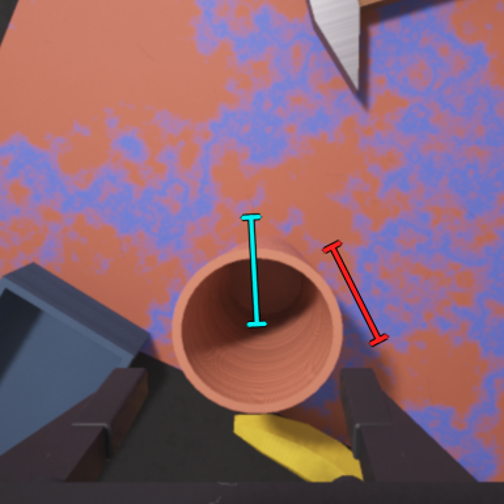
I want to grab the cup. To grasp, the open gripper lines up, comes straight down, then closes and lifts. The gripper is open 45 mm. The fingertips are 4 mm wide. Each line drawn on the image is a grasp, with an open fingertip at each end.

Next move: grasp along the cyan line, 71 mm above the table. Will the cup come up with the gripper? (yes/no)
yes
